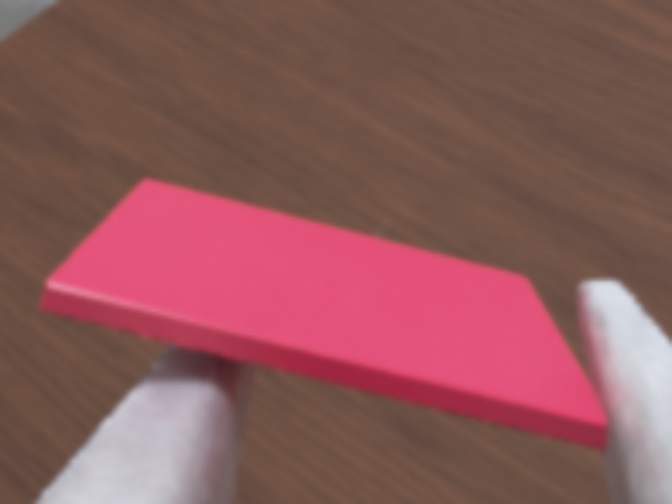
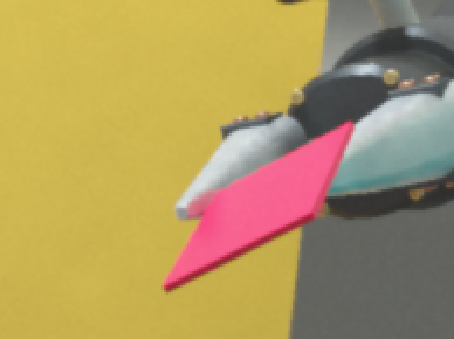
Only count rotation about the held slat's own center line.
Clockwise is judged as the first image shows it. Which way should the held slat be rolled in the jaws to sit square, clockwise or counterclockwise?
counterclockwise
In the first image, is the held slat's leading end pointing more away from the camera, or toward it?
away
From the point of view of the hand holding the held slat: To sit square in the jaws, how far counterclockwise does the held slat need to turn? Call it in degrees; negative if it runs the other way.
15
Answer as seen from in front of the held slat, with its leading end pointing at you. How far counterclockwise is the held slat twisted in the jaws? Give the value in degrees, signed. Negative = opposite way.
15
